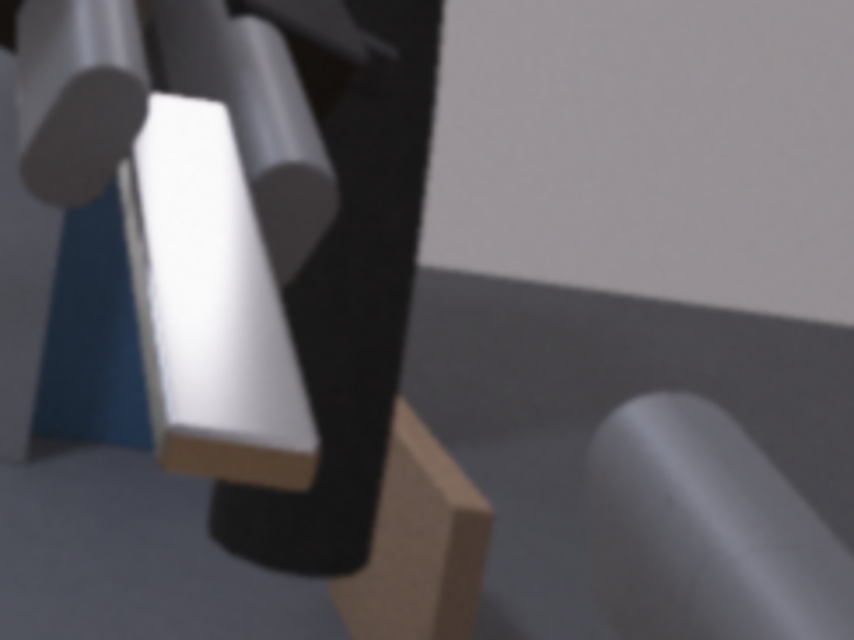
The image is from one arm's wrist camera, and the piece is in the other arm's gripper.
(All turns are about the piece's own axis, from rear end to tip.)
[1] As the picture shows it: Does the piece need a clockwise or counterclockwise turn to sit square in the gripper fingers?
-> clockwise

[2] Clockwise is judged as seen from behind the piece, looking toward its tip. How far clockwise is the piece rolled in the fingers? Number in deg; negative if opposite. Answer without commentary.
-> 20
